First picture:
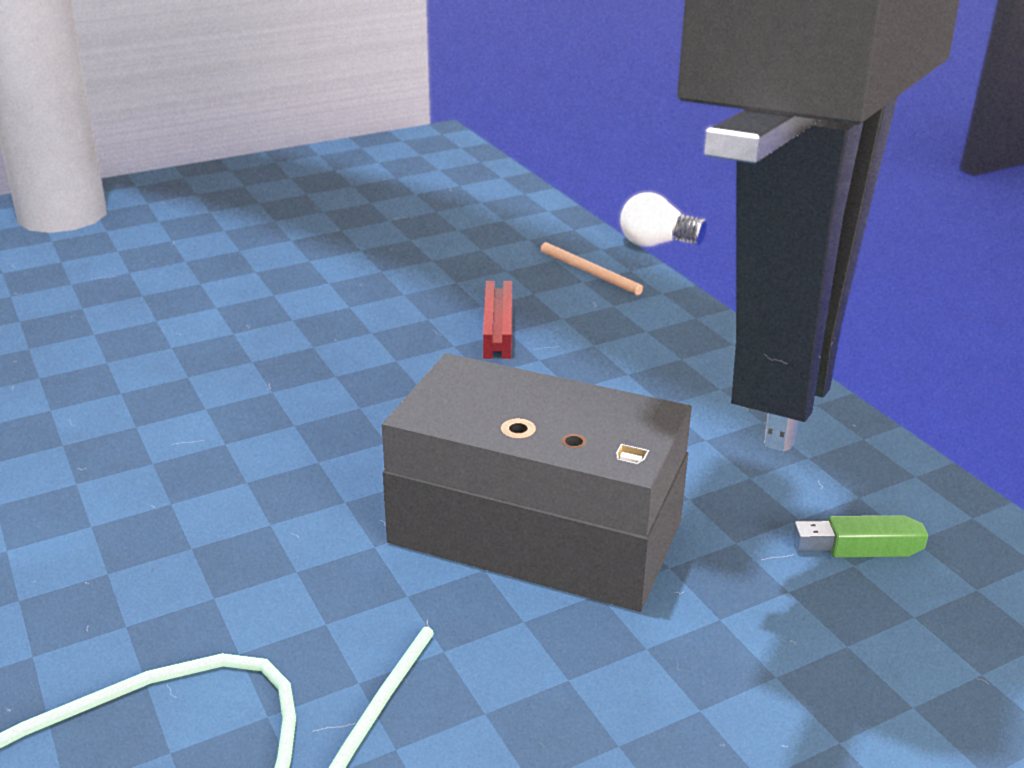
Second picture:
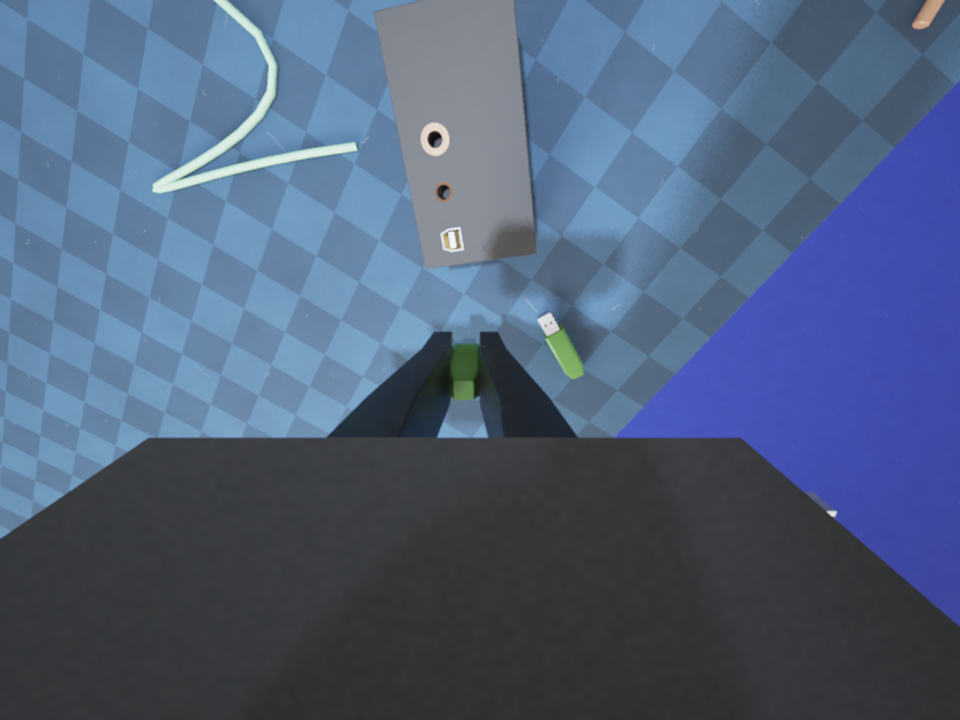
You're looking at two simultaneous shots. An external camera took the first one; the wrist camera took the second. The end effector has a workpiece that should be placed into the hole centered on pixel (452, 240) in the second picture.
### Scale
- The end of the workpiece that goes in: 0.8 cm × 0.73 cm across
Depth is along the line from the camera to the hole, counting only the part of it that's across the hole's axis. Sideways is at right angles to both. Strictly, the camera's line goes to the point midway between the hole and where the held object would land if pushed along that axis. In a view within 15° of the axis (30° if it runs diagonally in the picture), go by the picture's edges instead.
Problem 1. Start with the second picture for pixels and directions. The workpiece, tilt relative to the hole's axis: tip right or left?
left
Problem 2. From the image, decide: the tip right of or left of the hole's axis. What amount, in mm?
right, 28.8 mm
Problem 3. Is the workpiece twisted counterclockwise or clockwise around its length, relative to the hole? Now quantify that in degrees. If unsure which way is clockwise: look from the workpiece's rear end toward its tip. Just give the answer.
clockwise, 8°
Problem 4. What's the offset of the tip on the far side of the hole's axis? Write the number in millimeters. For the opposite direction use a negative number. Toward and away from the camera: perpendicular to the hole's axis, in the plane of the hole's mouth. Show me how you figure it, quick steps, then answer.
The second picture: tip at (467, 346), hole at (452, 240)
The first picture: tip at (777, 444), hole at (631, 454)
Let g be the gap along the axis, d the offset away from the second picture's camera, and s the offset to the right in the second picture
s ≈ 28.8 mm
In the second picture it looks 19.6 mm out along the axis: 0.2 g + 0.88 d - 0.42 s = 19.6
In the first picture it looks 6.4 mm out along the axis: 0.82 g - 0.46 d + 0.34 s = 6.4
Solving: g = 14.3 mm, d = 32.8 mm
Final answer: +32.8
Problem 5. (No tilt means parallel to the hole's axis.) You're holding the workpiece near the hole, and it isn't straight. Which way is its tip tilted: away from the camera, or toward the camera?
away
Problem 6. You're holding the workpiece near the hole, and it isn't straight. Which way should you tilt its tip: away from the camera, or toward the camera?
toward
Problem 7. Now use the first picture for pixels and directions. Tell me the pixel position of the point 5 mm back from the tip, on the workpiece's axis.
(779, 429)
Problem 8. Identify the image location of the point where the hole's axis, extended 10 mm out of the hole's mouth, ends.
(633, 427)
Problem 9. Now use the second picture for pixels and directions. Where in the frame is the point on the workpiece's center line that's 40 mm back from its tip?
(464, 385)
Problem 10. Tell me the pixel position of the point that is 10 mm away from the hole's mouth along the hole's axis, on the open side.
(448, 242)
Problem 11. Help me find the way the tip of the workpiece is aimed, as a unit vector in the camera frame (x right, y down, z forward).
[0.00, -0.36, 0.93]
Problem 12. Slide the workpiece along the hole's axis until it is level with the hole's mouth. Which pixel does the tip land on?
(471, 335)
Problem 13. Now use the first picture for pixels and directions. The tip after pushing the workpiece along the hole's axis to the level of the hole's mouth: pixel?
(771, 483)
